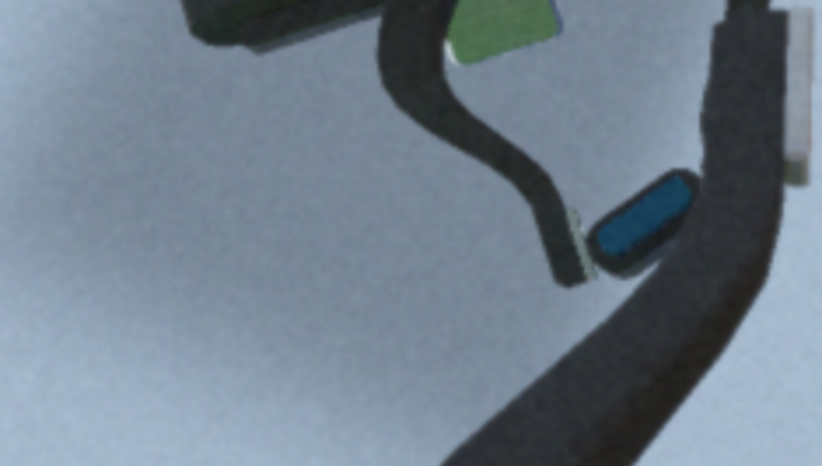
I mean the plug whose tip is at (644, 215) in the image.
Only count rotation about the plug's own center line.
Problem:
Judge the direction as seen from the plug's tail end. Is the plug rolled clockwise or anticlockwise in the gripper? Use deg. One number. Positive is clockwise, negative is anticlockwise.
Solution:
+17
